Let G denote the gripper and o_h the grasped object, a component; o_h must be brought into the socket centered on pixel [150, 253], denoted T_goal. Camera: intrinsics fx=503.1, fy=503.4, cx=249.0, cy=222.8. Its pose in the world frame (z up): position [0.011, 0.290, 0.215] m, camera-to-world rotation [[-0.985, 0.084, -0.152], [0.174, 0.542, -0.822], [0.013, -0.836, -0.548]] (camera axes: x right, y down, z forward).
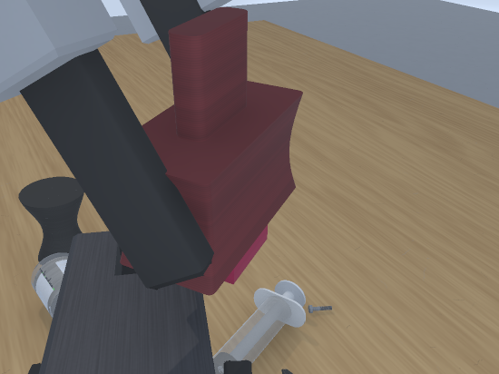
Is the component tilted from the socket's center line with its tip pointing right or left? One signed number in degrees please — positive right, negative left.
0
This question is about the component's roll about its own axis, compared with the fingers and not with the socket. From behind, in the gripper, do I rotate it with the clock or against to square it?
against
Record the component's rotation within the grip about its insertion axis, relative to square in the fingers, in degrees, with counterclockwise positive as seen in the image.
-10°
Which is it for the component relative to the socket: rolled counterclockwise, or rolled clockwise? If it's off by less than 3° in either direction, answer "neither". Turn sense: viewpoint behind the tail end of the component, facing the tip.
Clockwise
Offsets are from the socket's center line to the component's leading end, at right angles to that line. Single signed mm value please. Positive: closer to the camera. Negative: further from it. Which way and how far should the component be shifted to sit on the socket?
-19.7
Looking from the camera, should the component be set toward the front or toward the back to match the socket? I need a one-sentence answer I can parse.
It should be set toward the back.
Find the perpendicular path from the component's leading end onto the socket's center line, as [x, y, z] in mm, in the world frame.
[19.1, -19.9, -1.5]
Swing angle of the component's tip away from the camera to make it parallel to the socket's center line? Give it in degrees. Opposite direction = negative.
-7
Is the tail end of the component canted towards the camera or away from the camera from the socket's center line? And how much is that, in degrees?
Towards, 7°
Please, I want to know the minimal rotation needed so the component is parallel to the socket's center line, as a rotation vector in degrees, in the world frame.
[7, 0, 0]
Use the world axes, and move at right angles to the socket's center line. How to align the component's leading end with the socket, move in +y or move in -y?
-y
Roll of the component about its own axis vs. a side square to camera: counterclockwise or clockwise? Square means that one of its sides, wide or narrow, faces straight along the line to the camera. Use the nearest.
Clockwise
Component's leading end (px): (218, 251)
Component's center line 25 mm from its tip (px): (215, 172)
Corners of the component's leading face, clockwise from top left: (204, 223), (264, 242), (233, 284), (168, 262)
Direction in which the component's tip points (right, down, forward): [-0.01, 0.81, 0.59]
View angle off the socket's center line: 58°
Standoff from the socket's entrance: 0.0109 m
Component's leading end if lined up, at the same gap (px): (146, 222)
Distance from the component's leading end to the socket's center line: 0.0276 m
